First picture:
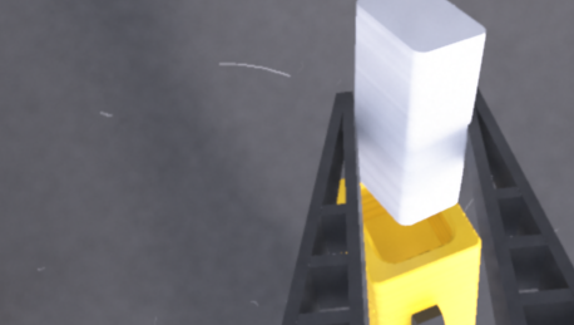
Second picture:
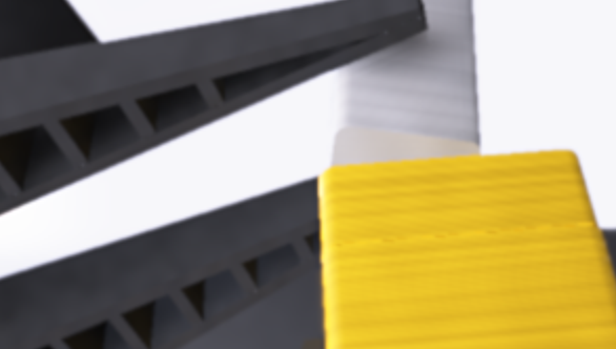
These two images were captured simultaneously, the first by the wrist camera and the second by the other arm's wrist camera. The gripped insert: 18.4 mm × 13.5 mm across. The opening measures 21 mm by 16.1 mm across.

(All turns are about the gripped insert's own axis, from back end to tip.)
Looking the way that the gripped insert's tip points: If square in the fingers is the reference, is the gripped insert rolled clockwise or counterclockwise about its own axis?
Counterclockwise

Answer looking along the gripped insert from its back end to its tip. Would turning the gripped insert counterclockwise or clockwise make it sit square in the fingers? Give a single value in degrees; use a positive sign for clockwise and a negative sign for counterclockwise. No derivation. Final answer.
30
